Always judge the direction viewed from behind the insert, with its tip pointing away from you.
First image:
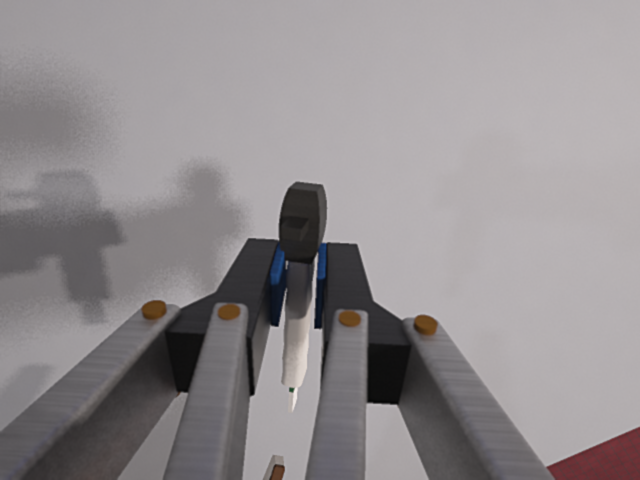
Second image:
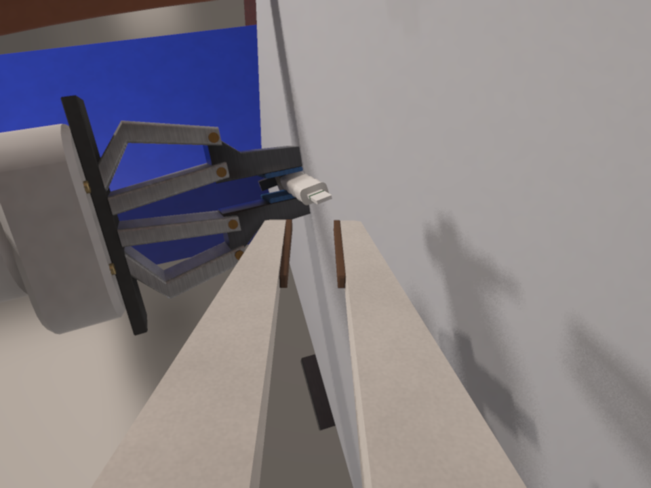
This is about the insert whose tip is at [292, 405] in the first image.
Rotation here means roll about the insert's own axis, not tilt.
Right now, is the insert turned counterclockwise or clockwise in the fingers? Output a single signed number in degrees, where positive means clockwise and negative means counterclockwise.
9.2
